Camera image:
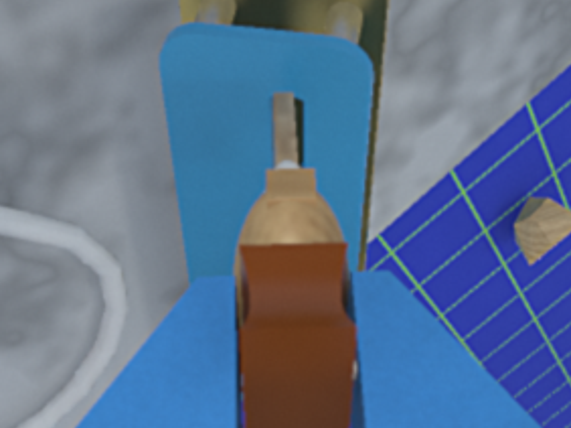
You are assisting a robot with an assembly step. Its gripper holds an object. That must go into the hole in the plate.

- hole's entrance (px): [287, 144]
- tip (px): [283, 137]
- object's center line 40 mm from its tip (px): [294, 347]
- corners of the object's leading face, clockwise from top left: [273, 92], [292, 92], [292, 179], [274, 179]
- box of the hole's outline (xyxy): [269, 96, 303, 188]
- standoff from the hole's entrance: 4 mm
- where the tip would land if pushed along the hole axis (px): [288, 118]
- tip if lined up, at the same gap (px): [282, 163]
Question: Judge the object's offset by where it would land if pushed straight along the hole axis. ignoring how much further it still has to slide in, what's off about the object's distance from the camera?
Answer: it's too close
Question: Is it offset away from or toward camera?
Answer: Toward
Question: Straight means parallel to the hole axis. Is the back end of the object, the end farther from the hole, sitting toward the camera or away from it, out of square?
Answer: Toward the camera
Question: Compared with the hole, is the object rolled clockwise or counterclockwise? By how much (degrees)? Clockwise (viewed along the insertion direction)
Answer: 0°
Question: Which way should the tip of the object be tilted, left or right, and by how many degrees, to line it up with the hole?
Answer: Right, 10 degrees
